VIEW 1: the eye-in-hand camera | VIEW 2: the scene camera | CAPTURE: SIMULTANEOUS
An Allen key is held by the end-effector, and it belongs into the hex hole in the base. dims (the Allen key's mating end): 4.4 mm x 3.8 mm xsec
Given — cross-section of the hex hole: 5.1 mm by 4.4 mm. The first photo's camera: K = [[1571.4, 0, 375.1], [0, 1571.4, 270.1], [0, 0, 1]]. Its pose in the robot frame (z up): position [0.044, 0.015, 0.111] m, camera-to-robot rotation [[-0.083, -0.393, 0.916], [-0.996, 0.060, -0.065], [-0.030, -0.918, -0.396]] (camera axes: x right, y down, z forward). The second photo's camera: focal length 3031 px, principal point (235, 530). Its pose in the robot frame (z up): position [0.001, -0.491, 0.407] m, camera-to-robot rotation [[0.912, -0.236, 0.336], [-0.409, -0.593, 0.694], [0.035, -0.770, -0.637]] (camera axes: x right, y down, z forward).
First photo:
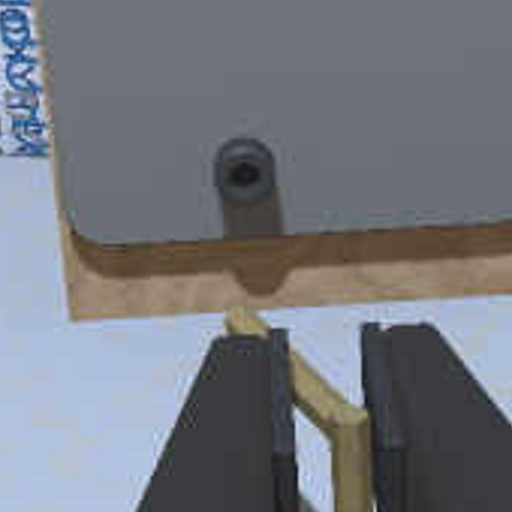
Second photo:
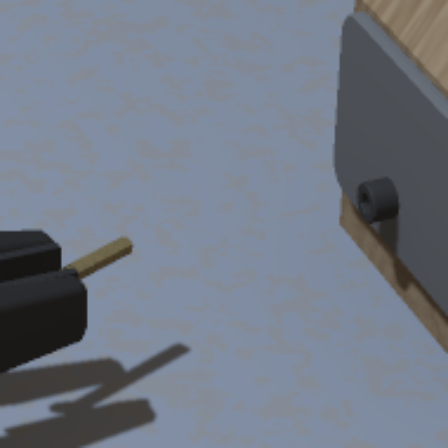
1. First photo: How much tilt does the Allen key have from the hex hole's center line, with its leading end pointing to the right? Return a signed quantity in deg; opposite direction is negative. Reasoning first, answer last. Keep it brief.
Leading end at (238, 321)
30 mm back along its center line: (343, 425)
If it were straight, that would be at (239, 443)
The difference has a component of 103.9 px to the right
At about 9.55 px/mm, that's 103.9 / 9.55 = 10.9 mm
Its back end leans asin(10.9 / 30) = 21° that way, so its leading end points to the left
So: -21
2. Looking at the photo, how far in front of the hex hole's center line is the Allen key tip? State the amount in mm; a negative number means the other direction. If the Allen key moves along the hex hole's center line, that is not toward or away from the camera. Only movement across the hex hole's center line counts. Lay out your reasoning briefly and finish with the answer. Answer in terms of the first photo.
The first photo: leading end at (238, 321), hex hole at (244, 178)
The second photo: leading end at (127, 244), hex hole at (365, 203)
Let g be the gap along the axis, d the offset away from the first photo's camera, and s the offset to the right in the first photo
s ≈ -1.0 mm
In the first photo it looks 17.3 mm out along the axis: 0.34 g + 0.94 d + 0.01 s = 17.3
In the second photo it looks 52.9 mm out along the axis: 0.92 g + 0.25 d - 0.31 s = 52.9
Solving: g = 57.8 mm, d = -2.5 mm
So: 2.5
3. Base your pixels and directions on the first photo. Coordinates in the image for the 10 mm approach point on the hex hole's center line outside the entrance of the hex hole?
(245, 201)
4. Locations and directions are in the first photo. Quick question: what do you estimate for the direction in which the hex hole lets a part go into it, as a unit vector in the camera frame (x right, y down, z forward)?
[-0.08, -0.39, 0.92]
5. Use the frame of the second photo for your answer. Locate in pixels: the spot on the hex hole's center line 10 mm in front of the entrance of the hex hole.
(325, 212)
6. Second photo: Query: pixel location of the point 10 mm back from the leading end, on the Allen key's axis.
(94, 261)
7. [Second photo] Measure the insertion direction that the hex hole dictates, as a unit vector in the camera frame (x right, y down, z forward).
[0.91, -0.24, 0.34]
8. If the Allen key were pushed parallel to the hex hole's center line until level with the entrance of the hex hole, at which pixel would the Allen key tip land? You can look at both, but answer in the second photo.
(364, 191)
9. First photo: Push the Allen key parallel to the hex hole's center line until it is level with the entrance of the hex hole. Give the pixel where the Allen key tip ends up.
(237, 163)
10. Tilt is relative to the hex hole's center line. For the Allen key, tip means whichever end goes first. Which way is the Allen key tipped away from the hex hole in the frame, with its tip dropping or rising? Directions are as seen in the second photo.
rising
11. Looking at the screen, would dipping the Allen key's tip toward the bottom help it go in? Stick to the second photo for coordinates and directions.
Yes
